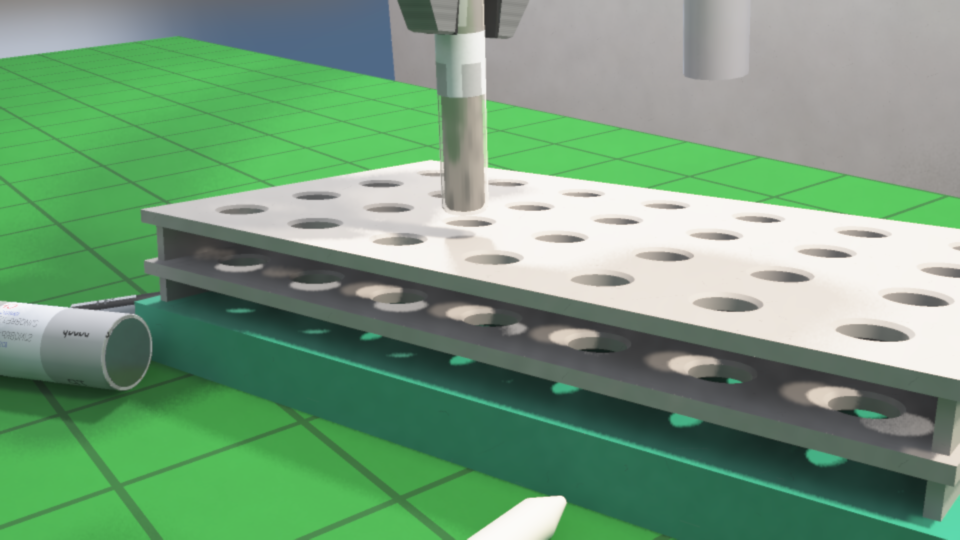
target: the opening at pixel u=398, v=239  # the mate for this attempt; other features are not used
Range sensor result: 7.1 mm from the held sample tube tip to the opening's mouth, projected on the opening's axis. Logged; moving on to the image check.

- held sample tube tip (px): (465, 209)
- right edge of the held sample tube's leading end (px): (486, 208)
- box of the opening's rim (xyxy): [372, 233, 424, 244]
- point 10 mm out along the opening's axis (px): (398, 200)
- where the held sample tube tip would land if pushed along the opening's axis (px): (464, 235)
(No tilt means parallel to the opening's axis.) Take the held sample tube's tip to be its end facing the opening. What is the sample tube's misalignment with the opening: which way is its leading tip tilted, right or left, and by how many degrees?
Right, 3 degrees
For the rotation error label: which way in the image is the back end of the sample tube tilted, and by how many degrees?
Left, 3°
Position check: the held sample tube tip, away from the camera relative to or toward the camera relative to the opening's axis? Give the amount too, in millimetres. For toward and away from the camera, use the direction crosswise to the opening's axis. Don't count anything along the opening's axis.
away, 4.3 mm
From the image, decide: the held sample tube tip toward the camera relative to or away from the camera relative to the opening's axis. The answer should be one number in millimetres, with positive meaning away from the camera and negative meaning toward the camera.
4.3
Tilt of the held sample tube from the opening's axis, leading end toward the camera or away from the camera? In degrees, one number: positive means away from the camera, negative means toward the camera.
7
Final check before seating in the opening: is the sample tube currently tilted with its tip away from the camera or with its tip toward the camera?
It is tilted with its tip 7° away from the camera.
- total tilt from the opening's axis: 7°
